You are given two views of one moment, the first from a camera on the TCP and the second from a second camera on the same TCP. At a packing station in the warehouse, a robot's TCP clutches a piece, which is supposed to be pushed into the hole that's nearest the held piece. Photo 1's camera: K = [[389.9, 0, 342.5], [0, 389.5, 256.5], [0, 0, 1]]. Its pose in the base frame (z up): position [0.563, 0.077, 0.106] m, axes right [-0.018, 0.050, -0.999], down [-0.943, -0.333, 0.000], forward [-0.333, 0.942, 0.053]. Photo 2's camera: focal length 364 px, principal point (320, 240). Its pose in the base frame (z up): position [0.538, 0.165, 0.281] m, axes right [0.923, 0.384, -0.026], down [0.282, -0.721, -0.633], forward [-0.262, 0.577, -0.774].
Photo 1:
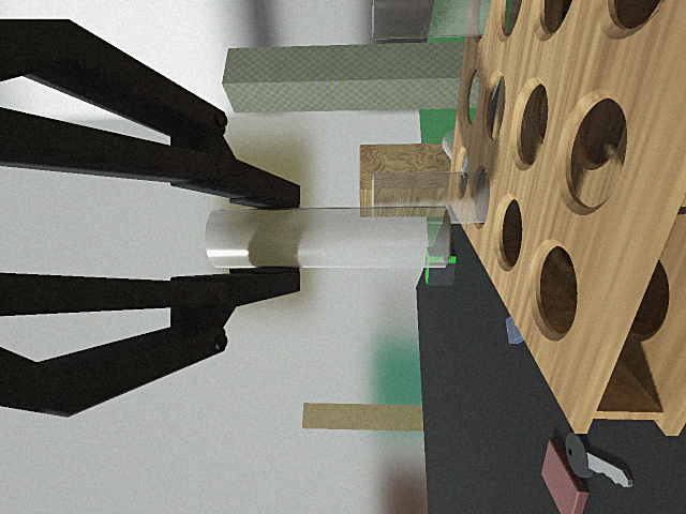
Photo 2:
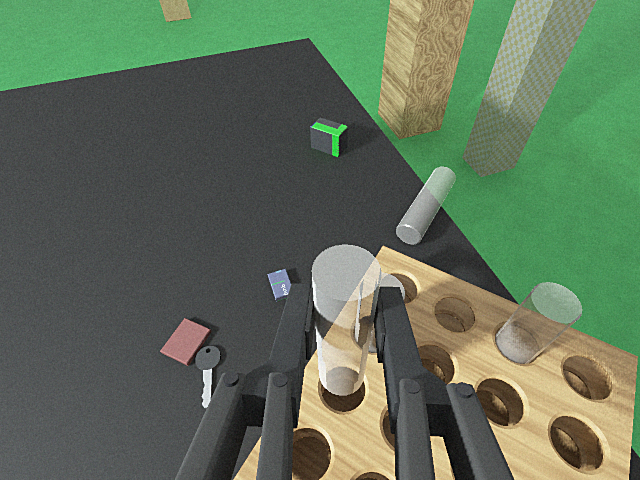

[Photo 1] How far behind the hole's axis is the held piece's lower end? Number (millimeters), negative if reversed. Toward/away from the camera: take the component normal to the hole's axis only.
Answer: 0
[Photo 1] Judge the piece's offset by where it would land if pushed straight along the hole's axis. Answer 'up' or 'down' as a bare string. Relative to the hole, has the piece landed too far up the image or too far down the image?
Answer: down
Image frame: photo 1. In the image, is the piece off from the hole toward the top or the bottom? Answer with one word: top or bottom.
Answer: bottom
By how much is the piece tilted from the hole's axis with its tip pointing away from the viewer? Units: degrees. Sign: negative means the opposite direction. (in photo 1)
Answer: -2
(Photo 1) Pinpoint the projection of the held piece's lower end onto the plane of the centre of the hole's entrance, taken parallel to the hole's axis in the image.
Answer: (506, 236)
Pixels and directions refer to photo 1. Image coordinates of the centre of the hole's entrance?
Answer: (506, 232)
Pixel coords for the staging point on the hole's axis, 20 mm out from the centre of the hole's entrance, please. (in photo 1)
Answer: (457, 233)
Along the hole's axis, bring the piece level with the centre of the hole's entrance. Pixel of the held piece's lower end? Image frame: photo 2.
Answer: (340, 386)
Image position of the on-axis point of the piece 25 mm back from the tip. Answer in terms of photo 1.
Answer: (385, 237)
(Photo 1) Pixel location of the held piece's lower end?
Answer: (446, 236)
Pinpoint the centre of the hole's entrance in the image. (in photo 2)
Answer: (343, 387)
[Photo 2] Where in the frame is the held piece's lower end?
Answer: (341, 373)
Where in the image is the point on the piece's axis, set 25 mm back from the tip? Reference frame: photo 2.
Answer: (342, 354)
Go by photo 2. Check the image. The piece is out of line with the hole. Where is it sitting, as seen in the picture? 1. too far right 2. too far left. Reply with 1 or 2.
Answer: 2
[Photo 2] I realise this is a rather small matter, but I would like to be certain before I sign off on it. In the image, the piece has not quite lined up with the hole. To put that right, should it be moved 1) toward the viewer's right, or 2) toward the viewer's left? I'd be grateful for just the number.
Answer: 1
